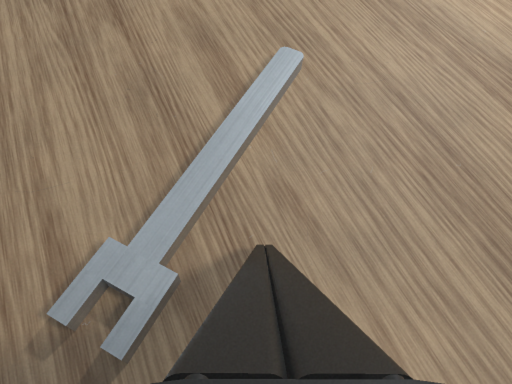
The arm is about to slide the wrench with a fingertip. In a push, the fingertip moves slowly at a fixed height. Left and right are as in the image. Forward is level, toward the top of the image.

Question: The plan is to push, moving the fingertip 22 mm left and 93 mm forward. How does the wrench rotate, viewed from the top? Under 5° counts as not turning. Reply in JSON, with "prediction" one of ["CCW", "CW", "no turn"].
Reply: {"prediction": "CCW"}
